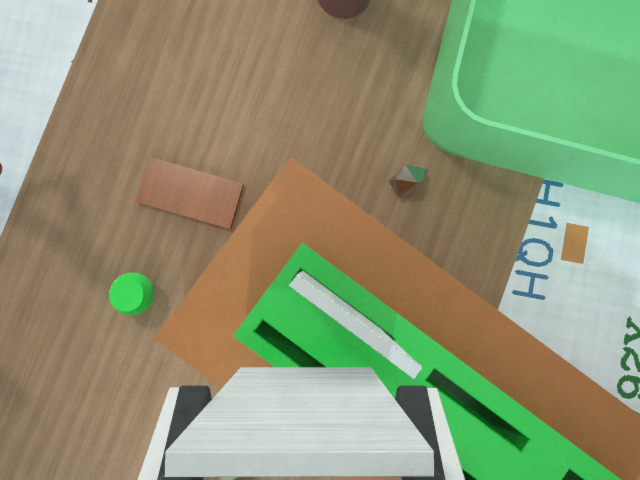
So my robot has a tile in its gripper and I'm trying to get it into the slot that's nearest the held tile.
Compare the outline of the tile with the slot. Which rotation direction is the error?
Counterclockwise
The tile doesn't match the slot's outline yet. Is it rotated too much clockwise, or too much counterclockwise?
It's rotated too much counterclockwise.
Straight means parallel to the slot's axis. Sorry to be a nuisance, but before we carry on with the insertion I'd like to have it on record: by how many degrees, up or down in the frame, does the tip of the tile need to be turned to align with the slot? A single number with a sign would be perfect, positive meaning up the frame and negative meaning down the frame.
+3°
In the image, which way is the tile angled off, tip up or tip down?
Tip down
